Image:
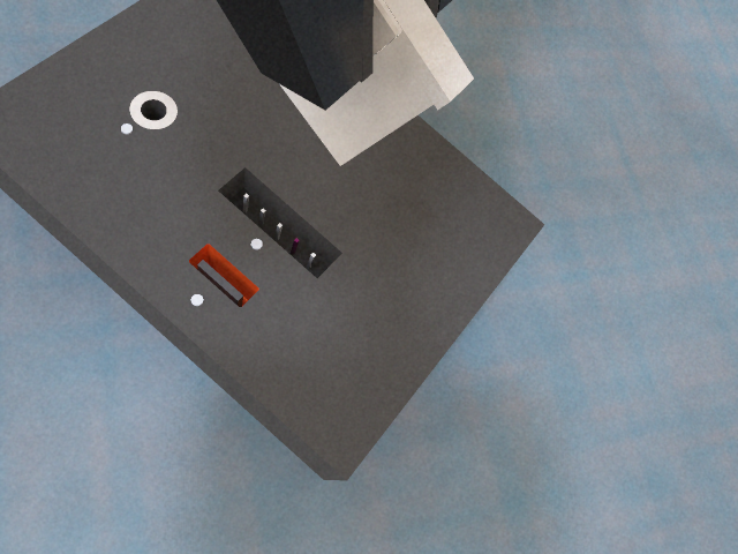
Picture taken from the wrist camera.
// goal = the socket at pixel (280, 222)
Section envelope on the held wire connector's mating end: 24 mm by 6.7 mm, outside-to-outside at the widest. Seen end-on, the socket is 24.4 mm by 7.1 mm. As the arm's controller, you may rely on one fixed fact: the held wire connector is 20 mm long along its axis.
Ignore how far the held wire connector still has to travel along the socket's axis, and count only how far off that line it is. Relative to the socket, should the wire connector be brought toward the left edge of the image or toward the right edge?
It should be brought toward the right edge.
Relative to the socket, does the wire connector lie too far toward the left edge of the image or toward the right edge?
It lies too far toward the left edge.
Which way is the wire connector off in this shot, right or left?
It's off to the left.
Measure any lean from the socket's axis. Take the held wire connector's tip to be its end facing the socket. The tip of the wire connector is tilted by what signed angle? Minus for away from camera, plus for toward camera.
+3.8°
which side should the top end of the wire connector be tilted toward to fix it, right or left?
left
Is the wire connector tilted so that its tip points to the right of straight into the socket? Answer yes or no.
no
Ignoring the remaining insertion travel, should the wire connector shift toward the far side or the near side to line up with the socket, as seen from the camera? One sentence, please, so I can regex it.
It should shift toward the near side.
